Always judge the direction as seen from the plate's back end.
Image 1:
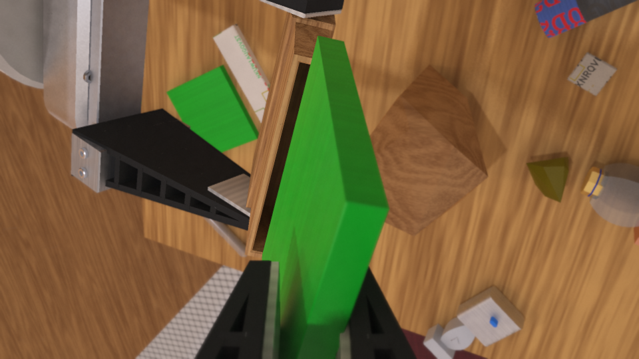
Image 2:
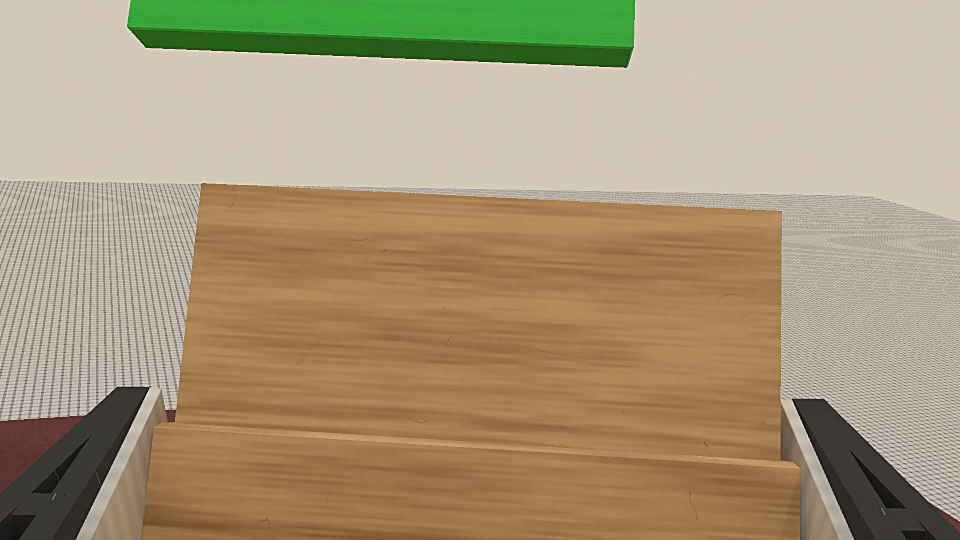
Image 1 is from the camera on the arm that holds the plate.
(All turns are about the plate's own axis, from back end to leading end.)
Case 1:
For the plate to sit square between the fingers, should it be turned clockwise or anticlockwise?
anticlockwise
